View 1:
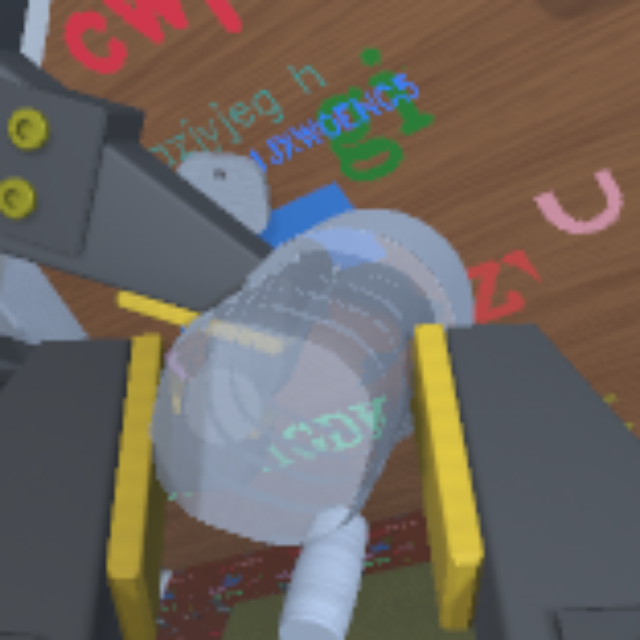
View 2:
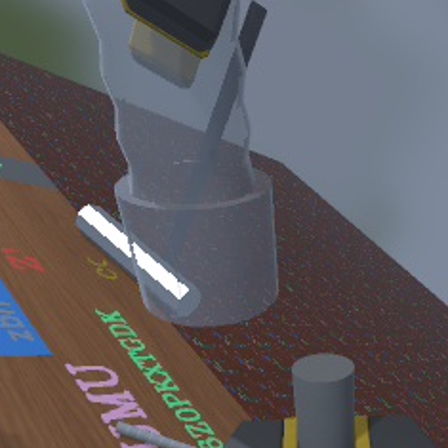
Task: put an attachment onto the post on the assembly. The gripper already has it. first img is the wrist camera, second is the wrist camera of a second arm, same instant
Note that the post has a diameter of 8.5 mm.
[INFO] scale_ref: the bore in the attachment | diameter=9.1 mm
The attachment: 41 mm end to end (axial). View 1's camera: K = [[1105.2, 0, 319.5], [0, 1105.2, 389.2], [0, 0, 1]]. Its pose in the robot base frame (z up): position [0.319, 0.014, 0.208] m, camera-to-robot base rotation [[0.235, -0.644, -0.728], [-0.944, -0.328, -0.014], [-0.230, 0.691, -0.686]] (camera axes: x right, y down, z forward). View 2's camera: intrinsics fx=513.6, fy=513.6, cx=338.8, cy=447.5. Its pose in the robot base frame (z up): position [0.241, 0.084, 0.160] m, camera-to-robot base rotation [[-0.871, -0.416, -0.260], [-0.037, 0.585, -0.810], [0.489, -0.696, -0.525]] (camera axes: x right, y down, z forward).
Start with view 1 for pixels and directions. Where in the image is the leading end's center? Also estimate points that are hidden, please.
(374, 308)
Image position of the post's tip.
(221, 406)
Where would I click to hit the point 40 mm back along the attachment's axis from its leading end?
(263, 430)
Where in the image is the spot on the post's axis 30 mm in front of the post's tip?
(161, 510)
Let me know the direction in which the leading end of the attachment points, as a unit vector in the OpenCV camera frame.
[0.22, -0.26, 0.94]
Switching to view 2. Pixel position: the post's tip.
(323, 367)
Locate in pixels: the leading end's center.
(212, 293)
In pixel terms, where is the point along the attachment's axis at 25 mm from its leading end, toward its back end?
(179, 88)
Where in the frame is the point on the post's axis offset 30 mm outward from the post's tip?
(310, 97)
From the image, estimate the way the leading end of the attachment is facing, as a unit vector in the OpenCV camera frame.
[-0.02, 0.72, 0.69]
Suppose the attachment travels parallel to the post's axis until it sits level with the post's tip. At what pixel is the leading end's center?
(219, 333)
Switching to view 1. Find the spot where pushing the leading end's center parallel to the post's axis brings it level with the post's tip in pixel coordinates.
(376, 296)
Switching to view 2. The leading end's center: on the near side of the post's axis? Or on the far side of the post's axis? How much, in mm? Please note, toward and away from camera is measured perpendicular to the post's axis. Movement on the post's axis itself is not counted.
Far side, 14.7 mm
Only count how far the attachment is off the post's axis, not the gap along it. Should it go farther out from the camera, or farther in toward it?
Farther in toward the camera, 14.7 mm.
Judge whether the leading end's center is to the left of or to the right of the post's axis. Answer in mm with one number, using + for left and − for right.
14.2
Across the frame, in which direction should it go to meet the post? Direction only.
right
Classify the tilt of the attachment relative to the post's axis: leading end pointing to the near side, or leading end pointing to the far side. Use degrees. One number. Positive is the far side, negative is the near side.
8
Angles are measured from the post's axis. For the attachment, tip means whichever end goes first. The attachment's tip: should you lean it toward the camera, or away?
toward
